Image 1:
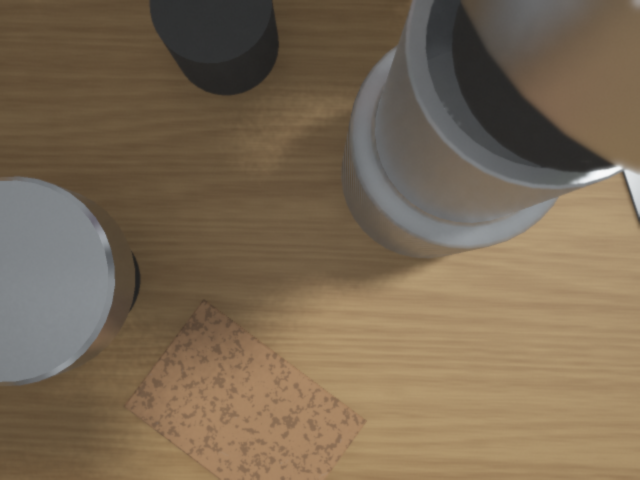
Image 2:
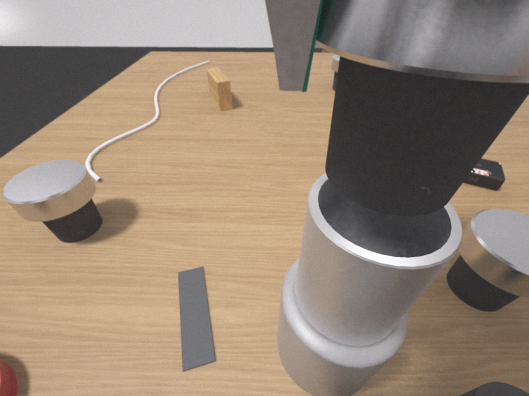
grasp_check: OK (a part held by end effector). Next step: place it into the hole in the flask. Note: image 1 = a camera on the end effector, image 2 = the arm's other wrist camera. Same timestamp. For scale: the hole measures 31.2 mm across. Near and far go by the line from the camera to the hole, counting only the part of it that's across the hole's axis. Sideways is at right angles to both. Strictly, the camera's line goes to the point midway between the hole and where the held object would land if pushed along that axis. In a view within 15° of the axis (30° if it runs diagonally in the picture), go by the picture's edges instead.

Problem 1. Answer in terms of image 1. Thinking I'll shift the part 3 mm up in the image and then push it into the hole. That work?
Yes. It's already straight, so go ahead.
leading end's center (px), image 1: (577, 47)
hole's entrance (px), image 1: (550, 44)
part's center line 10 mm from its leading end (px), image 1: (620, 8)
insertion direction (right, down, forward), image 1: [0.00, 0.07, 1.00]
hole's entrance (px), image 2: (380, 205)
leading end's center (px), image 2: (384, 173)
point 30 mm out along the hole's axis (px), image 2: (433, 79)
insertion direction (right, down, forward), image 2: [0.00, 0.74, 0.67]
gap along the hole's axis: 7 mm
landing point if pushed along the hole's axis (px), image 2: (375, 196)
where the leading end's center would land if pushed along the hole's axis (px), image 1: (553, 70)

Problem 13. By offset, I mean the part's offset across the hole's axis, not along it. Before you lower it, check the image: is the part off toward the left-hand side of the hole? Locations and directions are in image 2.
Yes
